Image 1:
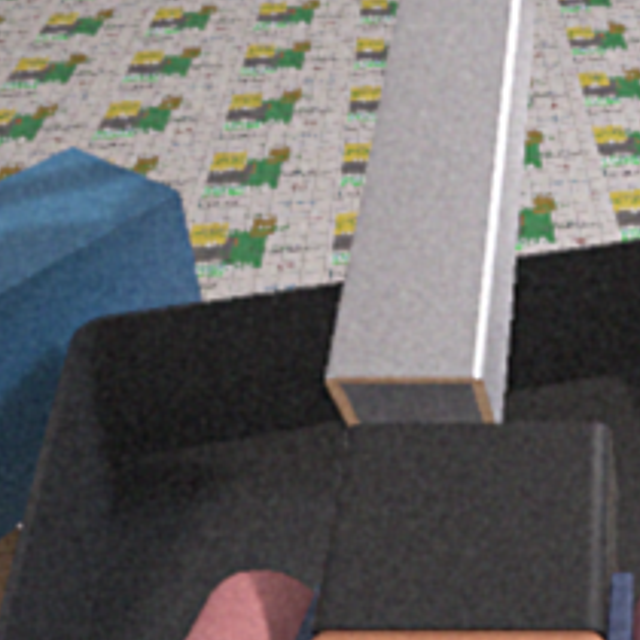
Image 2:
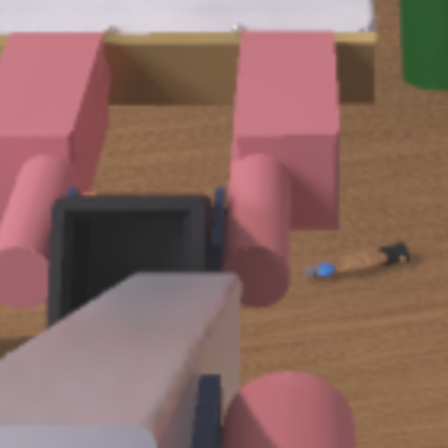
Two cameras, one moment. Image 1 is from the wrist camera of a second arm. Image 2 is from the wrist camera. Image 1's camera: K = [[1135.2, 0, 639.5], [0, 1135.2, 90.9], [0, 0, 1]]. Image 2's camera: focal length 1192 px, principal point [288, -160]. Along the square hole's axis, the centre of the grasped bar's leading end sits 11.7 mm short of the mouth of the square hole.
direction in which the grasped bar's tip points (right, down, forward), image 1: [0.00, 0.77, -0.64]
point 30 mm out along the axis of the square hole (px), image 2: [100, 294]
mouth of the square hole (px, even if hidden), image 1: [492, 473]
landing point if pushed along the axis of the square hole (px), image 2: [189, 325]
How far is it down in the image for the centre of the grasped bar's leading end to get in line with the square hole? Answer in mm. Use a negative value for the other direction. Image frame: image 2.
-8
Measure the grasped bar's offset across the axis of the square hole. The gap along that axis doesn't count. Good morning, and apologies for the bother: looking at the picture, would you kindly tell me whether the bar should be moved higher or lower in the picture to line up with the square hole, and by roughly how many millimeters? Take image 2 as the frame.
Higher, by 8 mm
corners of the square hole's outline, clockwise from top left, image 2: [72, 218], [183, 218], [181, 338], [67, 338]
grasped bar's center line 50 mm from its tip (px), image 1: [456, 112]
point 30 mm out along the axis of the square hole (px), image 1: [512, 256]
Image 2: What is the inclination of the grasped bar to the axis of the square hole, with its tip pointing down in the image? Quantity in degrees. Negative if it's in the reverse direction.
0
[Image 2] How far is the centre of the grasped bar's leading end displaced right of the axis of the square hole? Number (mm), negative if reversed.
12
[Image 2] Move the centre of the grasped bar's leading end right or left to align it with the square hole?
left
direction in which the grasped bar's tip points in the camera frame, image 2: [0.01, 0.27, 0.96]
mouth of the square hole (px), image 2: [125, 278]
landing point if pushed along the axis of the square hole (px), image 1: [404, 498]
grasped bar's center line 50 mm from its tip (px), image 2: [149, 383]
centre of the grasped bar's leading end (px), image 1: [416, 410]
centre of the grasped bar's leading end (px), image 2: [183, 334]
